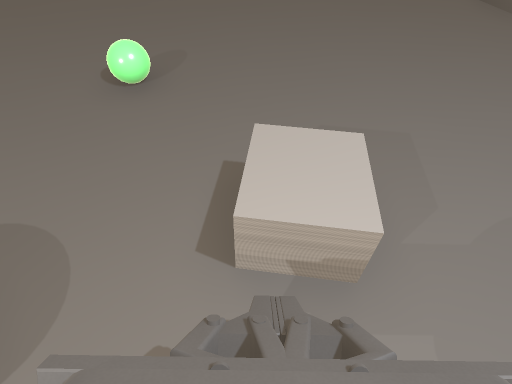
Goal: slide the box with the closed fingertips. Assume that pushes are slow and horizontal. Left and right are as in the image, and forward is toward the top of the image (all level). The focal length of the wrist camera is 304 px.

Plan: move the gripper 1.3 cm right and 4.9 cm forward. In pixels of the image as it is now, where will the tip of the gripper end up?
(295, 216)

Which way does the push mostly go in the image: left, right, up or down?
up

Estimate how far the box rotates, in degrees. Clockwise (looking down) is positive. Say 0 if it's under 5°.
0
